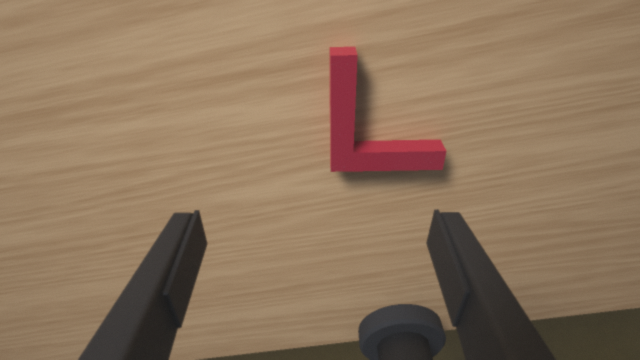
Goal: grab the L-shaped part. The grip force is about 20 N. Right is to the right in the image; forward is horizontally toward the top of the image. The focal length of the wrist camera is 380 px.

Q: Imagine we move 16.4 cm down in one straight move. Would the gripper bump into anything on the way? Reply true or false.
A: true

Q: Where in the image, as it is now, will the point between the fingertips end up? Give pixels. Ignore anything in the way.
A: (316, 40)

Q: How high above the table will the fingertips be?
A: -0.6 cm

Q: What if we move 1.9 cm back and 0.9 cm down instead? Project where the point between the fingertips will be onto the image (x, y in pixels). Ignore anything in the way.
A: (317, 251)

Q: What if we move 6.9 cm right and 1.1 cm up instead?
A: (595, 256)
